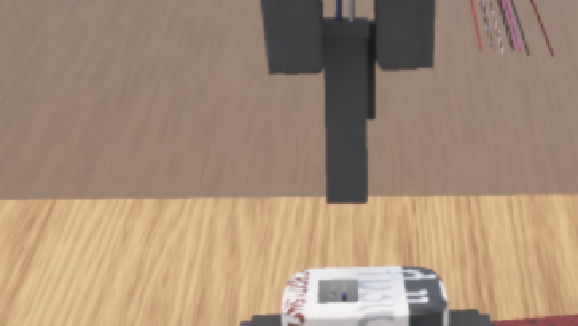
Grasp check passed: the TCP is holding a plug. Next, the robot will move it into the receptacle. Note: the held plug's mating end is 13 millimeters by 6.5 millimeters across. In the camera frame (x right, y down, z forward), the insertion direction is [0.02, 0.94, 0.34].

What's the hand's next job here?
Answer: Move the plug 2 mm left and 1 mm away from the camera. Then guide it straight in.

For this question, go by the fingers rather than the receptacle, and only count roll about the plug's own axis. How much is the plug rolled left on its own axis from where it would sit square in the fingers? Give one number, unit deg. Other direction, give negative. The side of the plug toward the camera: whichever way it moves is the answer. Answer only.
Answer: 0

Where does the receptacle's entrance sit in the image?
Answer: [337, 290]

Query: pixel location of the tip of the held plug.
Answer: [346, 194]

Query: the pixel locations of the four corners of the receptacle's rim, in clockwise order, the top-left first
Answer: [319, 279], [358, 278], [358, 302], [316, 303]

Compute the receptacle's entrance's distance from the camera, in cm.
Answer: 16.9 cm

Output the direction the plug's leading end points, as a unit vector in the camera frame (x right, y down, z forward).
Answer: [0.00, 0.93, 0.36]

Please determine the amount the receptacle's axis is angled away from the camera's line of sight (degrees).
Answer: 72

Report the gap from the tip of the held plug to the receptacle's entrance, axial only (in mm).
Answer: 17

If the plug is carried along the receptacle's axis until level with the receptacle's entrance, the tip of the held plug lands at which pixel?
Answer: [350, 291]
